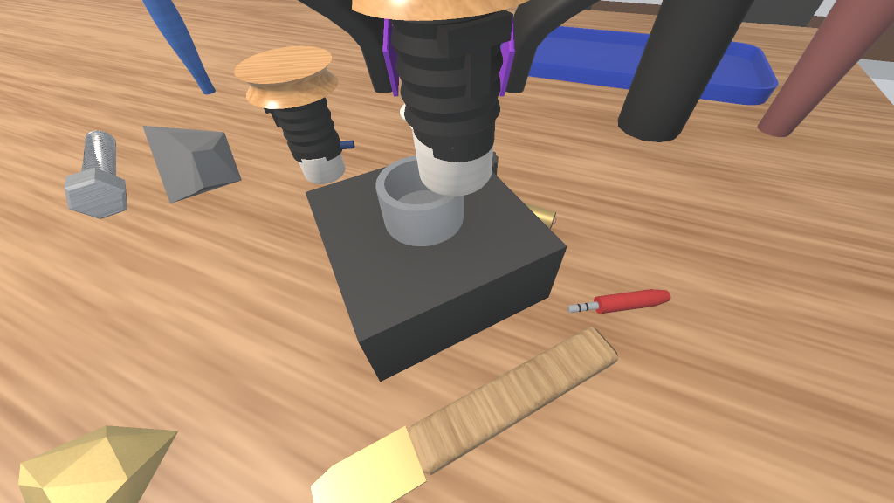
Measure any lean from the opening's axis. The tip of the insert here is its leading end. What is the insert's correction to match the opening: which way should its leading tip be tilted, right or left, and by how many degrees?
Left, 2 degrees

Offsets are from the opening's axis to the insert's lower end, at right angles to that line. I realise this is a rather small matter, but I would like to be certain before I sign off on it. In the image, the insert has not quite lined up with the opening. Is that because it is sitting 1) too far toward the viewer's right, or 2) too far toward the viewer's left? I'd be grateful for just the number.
1

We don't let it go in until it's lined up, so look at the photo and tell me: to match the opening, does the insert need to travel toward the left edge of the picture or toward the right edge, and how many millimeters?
Toward the left edge, 14.2 mm

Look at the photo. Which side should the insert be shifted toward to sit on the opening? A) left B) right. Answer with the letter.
A

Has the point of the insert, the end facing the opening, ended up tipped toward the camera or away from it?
Away from it

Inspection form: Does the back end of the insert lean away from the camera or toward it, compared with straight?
The back end leans 2° toward the camera.
